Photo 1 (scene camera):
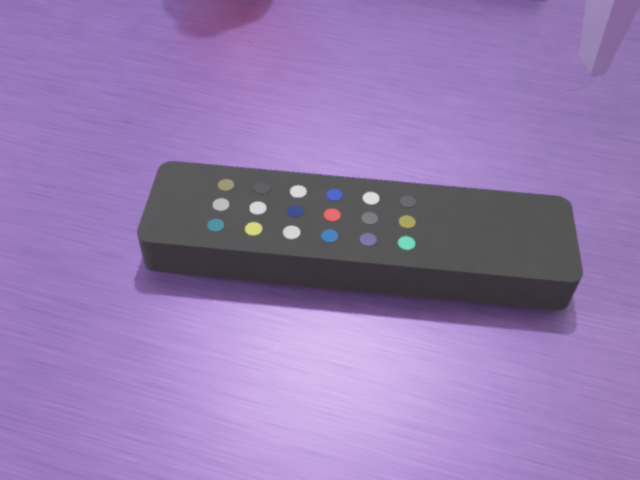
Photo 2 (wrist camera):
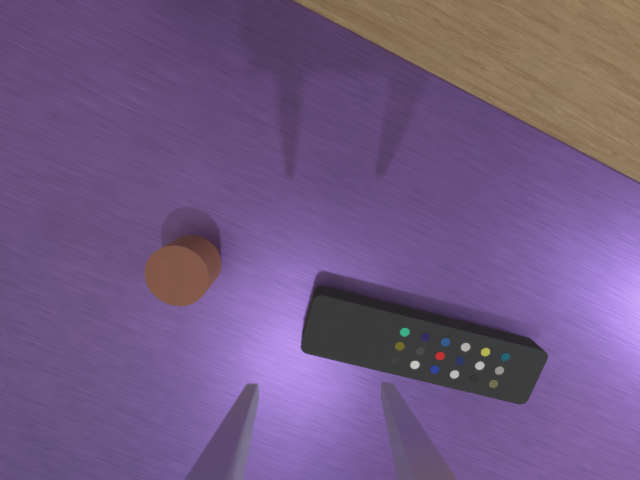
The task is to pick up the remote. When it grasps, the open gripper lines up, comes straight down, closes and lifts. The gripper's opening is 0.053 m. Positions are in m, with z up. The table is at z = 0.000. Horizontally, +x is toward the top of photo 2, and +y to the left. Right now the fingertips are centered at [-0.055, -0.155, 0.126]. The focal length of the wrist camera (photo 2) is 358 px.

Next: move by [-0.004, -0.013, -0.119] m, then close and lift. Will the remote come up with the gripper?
No.
